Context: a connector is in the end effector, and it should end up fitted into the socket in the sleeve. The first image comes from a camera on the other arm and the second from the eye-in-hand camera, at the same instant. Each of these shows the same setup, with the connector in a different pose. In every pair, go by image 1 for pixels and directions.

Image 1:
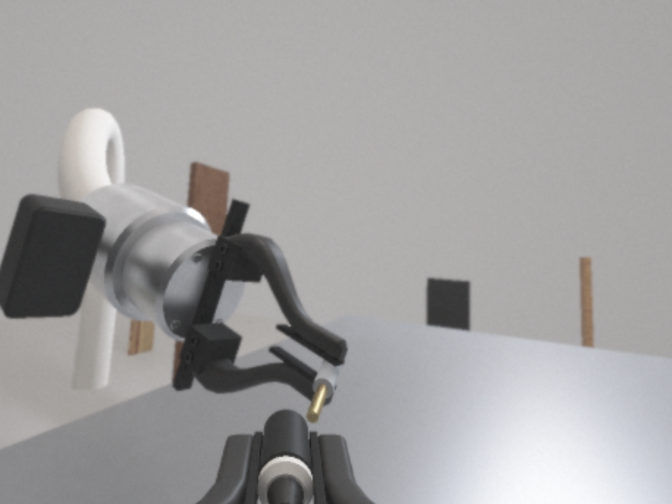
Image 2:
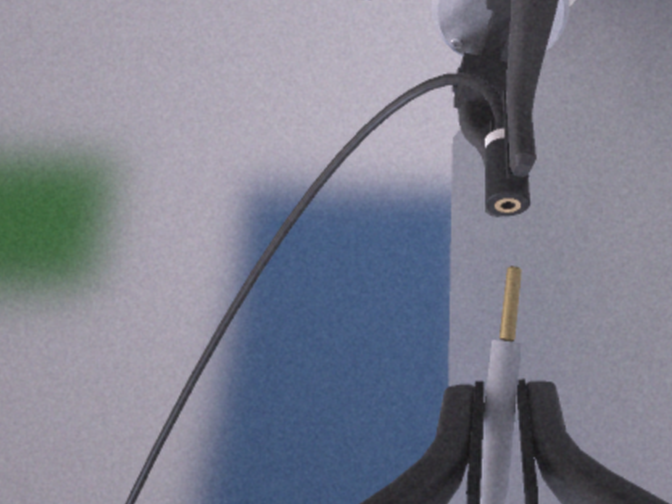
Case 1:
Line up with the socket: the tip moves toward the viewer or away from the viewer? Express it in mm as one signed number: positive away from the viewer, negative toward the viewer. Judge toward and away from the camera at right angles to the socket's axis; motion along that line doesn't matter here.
-4
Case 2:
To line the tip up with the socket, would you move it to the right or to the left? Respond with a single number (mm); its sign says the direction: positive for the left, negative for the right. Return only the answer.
+8
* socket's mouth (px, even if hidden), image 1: [285, 431]
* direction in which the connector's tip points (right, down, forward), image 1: [-0.28, 0.07, -0.96]
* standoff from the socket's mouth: 14 mm

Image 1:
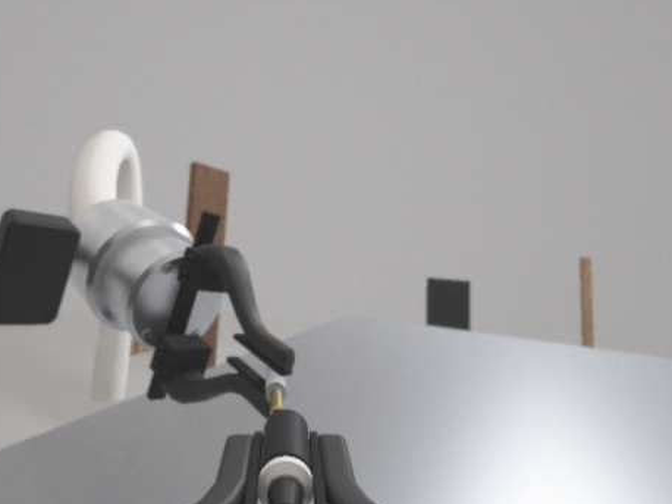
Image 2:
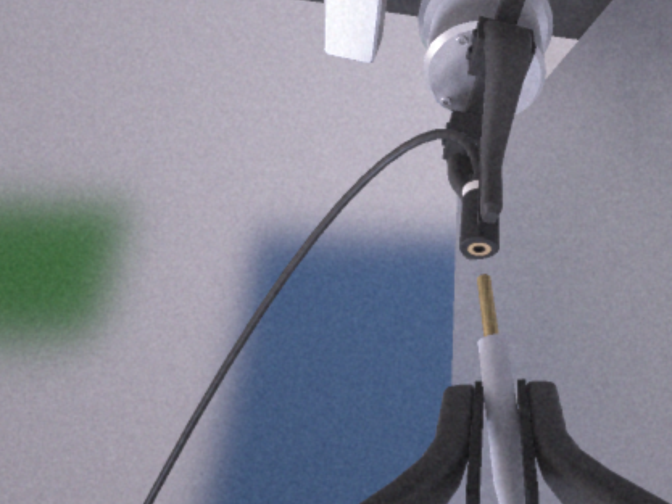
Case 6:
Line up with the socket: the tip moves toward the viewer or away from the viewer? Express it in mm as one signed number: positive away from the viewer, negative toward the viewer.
-1
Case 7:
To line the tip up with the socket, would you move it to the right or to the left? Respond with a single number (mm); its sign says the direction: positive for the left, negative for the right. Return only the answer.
-3
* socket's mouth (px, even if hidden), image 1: [285, 431]
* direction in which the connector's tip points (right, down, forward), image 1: [0.04, -0.13, -0.99]
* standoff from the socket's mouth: 10 mm
